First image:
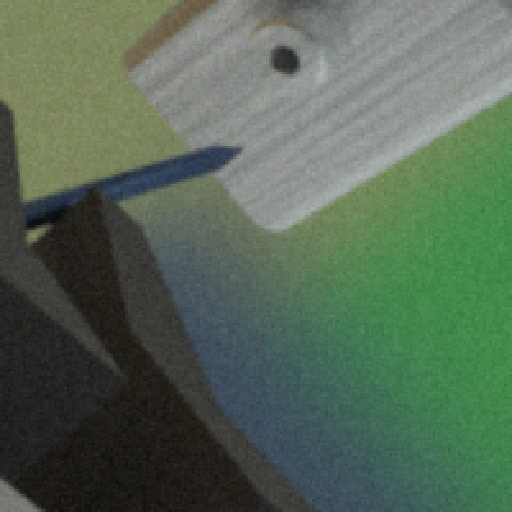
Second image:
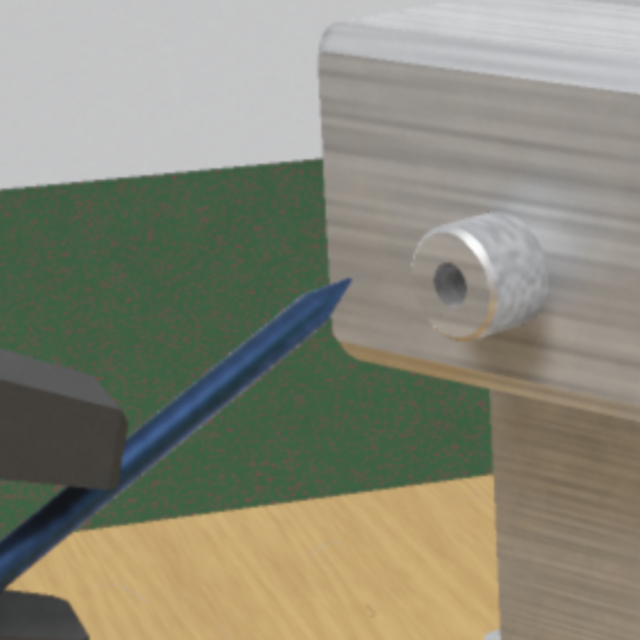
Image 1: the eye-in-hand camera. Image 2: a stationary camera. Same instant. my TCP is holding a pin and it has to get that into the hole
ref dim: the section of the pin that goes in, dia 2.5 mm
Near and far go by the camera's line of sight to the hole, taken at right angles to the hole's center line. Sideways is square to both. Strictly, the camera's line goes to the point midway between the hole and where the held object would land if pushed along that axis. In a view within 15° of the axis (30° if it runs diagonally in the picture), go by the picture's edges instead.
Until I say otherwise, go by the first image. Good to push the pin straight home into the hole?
No. Swing the pin's rear end 21° to the right and 3° away from the viewer, pivoting on its leading end. Move the pin 2.6 mm to the left and 2.2 mm toward the viewer. Then guide it straight in.
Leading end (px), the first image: [241, 149]
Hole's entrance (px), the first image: [284, 60]
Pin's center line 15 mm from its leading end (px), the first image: [127, 185]
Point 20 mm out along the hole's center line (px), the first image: [187, 166]
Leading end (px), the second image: [350, 279]
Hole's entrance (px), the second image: [450, 284]
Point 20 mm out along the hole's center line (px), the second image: [237, 346]
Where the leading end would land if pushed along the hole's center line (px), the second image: [465, 247]
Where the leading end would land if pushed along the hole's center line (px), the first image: [293, 91]
